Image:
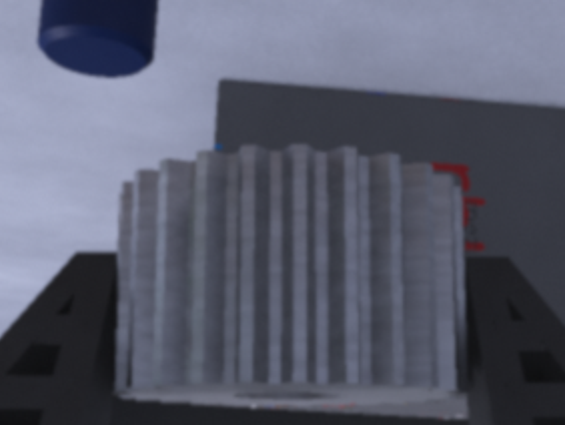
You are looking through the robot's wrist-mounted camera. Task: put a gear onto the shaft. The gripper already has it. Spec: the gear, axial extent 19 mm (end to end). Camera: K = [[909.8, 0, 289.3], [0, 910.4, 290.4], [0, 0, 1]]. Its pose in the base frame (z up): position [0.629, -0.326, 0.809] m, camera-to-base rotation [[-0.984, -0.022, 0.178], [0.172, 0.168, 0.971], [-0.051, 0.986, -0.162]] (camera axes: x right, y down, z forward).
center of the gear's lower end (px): (290, 201)
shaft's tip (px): (95, 58)
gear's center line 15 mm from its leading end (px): (290, 351)
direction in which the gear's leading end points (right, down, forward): [0.00, -0.98, 0.18]
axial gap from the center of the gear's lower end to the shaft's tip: 9.7 mm
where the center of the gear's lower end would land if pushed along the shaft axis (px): (295, 107)
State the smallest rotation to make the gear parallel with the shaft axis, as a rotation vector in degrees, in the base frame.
[-1, 3, 0]
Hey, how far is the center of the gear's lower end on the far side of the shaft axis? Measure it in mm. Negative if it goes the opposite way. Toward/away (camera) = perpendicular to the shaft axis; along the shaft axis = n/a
7.7
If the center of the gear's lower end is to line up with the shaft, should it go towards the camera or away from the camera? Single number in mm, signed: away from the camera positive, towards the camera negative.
-7.7
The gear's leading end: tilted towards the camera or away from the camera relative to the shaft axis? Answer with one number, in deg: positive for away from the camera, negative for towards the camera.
1
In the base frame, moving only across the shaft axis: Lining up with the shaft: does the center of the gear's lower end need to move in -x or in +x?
+x
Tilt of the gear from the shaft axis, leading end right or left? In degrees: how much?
left, 3 degrees
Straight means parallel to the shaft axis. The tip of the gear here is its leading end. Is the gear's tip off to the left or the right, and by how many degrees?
The left, 3°
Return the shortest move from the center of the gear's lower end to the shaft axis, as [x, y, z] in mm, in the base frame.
[16.1, -13.0, 0.0]
